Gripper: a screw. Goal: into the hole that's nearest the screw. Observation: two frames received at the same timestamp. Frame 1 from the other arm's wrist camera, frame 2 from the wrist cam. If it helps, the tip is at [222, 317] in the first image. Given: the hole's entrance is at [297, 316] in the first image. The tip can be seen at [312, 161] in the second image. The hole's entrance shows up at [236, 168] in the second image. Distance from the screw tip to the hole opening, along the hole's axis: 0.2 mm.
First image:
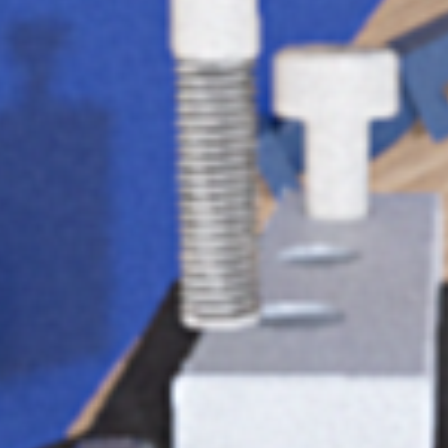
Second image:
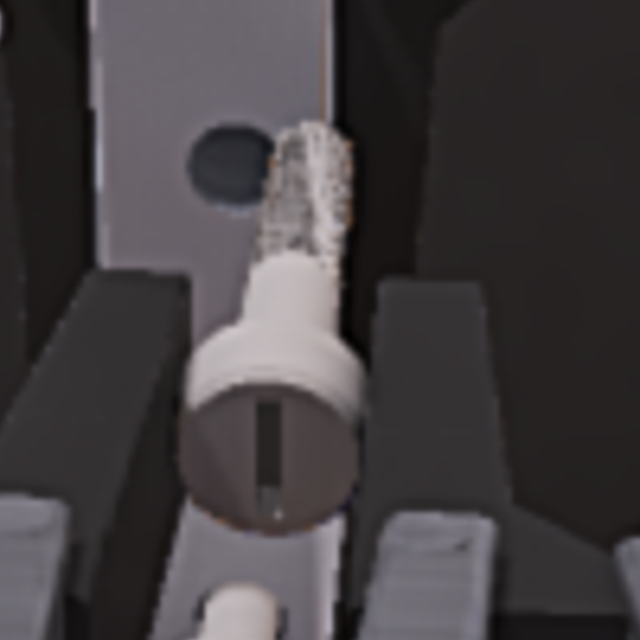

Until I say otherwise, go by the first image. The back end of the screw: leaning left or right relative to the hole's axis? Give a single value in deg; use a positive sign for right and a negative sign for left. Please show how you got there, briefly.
Tip at [222, 317]
20 mm back along its center line: [217, 112]
If it were straight, that would be at [218, 112]
The difference has a component of 1.2 px left
At about 10.68 px/mm, that's 1.2 / 10.68 = 0.1 mm
Its back end leans asin(0.1 / 20) = 0° that way
Final answer: 0
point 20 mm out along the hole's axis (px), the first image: [295, 113]
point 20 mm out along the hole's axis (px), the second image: [213, 269]
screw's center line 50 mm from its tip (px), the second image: [269, 451]
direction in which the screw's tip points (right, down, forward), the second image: [0.04, -0.45, 0.89]
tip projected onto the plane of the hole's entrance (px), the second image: [312, 160]
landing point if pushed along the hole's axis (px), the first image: [222, 319]
